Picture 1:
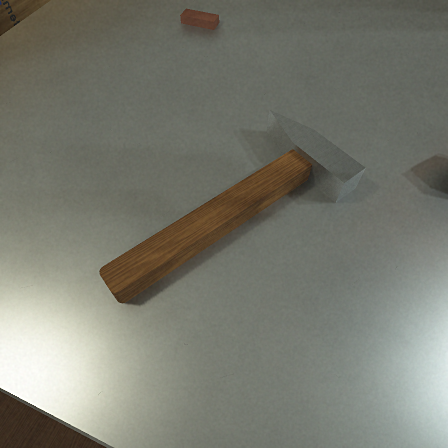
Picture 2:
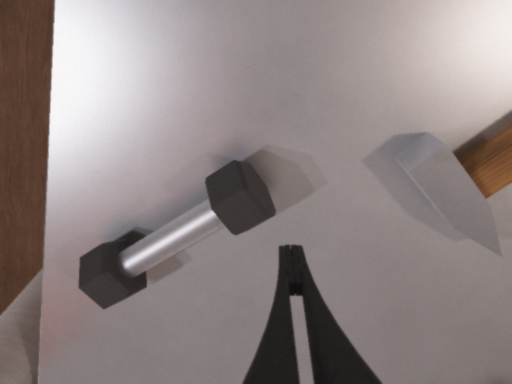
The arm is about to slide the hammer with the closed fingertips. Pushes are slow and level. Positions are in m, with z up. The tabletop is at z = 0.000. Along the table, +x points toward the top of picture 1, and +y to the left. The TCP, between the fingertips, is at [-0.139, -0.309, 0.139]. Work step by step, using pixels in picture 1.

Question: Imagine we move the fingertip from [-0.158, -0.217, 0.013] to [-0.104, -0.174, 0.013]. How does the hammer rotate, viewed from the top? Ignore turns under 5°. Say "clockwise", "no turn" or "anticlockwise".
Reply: Center of mass: [304, 163]
Path: [367, 214] to [310, 167]
Looking along the push, its line passes 0.001 m right of the center of mass.
That leaves almost no lever to turn it.
Answer: no turn
